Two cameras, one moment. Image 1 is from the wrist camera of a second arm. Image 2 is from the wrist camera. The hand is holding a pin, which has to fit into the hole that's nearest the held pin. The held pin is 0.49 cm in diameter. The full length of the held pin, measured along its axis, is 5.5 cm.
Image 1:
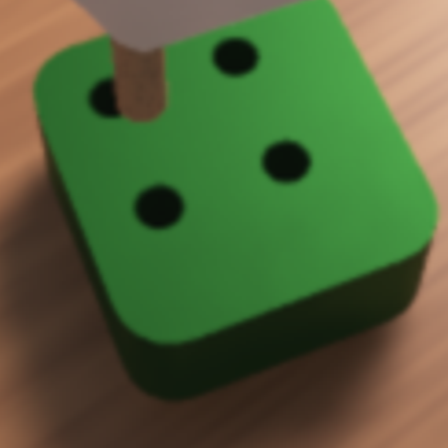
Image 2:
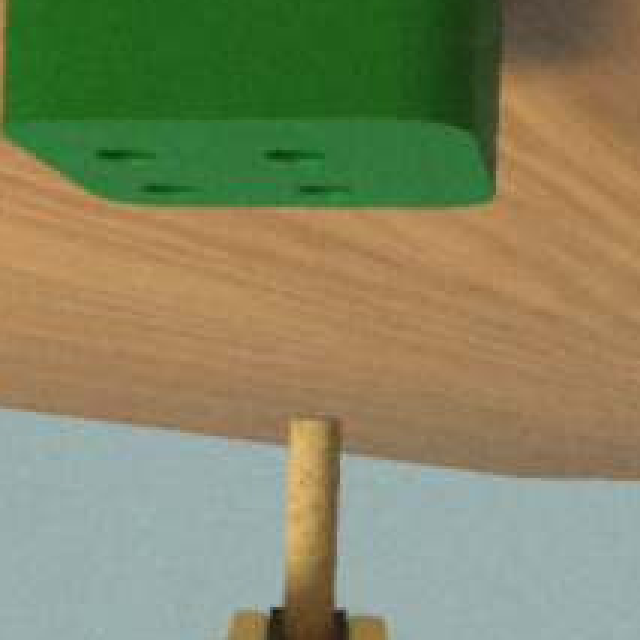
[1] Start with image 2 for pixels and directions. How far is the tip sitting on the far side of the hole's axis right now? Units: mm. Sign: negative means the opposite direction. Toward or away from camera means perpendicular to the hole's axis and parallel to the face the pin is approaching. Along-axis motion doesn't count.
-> +0.8

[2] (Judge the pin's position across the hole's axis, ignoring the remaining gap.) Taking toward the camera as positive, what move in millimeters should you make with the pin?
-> 0.8 mm
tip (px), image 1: (142, 102)
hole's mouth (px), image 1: (158, 206)
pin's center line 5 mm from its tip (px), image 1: (140, 74)
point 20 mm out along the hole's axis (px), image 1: (151, 110)
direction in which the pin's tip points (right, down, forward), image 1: [-0.06, 0.52, 0.85]
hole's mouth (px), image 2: (325, 191)
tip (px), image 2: (316, 418)
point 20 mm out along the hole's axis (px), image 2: (317, 400)
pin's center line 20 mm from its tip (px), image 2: (308, 624)
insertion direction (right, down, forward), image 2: [0.04, -1.00, -0.03]
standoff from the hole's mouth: 21.6 mm
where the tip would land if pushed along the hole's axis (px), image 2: (325, 193)
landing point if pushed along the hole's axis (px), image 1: (151, 207)
